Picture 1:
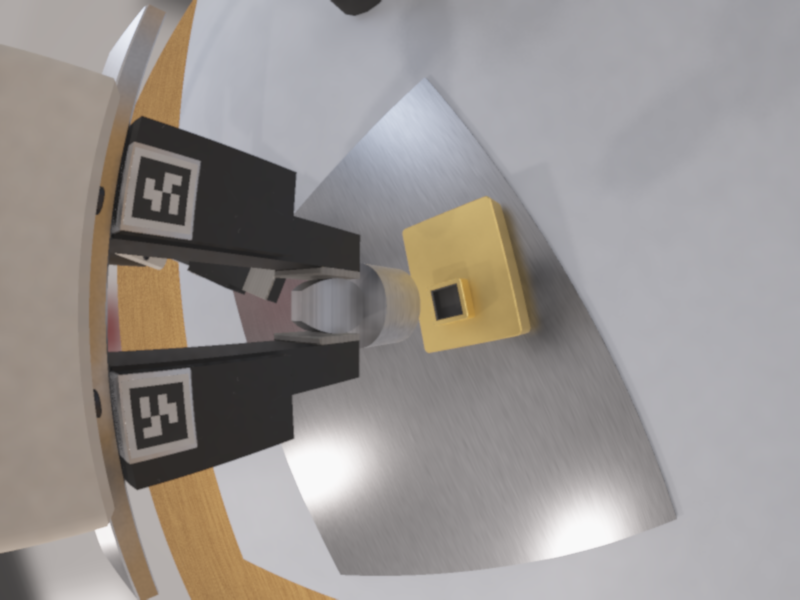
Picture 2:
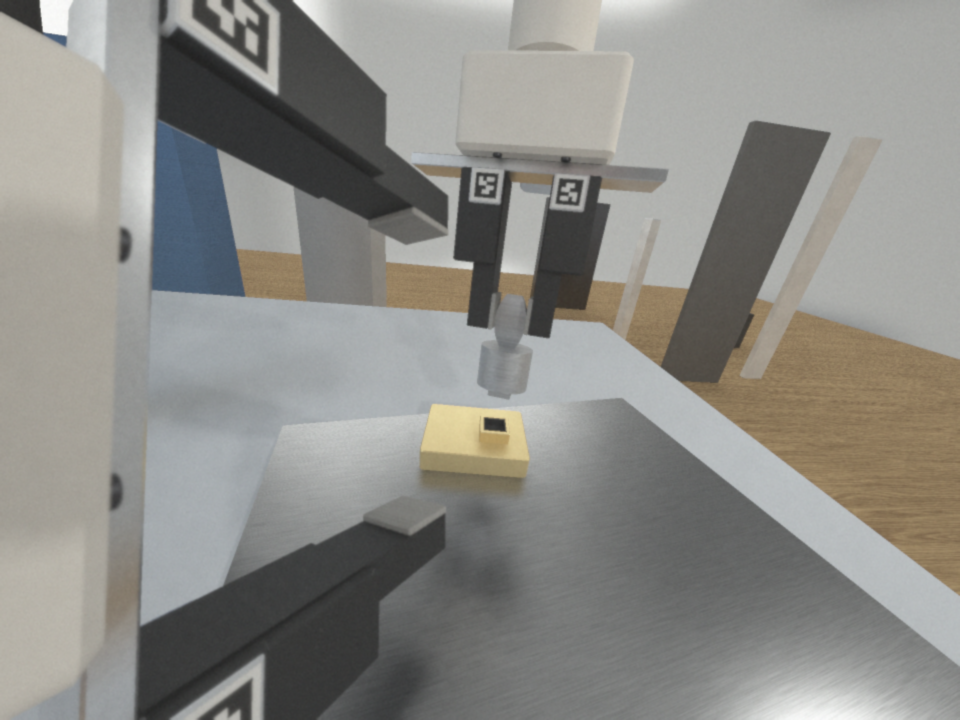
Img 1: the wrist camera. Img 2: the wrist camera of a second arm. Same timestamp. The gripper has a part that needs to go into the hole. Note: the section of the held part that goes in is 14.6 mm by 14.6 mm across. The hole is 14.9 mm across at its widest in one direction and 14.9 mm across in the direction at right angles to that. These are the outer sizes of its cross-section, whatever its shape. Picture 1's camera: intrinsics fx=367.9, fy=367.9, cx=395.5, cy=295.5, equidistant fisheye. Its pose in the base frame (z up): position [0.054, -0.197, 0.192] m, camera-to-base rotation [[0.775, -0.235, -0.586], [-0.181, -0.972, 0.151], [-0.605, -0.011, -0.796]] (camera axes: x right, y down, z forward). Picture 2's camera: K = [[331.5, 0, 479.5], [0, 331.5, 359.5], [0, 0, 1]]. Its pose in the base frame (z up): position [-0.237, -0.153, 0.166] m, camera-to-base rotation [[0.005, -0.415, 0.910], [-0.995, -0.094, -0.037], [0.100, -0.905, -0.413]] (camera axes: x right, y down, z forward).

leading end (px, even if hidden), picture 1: [401, 305]
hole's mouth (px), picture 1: [446, 302]
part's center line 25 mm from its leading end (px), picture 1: [369, 305]
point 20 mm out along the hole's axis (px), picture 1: [425, 302]
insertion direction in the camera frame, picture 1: [0.61, 0.01, 0.80]
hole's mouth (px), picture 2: [494, 424]
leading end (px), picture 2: [500, 393]
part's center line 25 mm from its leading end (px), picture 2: [505, 358]
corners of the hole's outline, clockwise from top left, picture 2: [484, 417], [504, 419], [505, 431], [484, 429]
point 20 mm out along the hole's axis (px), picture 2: [498, 400]
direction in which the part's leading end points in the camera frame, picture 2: [-0.12, 0.94, 0.32]
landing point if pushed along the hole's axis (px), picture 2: [494, 430]
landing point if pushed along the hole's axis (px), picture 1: [434, 304]

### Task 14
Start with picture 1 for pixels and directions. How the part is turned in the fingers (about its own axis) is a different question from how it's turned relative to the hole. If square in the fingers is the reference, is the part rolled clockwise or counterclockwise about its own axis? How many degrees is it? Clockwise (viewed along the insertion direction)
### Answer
0 deg

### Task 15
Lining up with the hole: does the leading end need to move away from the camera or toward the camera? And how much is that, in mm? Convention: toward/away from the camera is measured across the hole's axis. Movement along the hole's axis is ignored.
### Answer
7.0 mm toward

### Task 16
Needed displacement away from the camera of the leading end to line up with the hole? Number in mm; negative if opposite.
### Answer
-7.0

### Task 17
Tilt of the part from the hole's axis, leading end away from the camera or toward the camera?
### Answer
away

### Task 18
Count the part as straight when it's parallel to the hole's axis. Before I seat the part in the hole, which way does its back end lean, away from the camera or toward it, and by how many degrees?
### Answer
Toward the camera, by 6 degrees.

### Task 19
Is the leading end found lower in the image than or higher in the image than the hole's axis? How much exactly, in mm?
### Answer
1.3 mm lower

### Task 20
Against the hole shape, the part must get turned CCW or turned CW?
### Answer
CCW

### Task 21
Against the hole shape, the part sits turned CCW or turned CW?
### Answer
CW

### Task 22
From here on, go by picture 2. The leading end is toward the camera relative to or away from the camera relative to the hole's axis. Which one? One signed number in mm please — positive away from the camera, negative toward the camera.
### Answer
-7.1

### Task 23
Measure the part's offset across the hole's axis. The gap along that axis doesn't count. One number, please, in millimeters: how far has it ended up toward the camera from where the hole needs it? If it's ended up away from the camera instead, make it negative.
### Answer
+7.1 mm
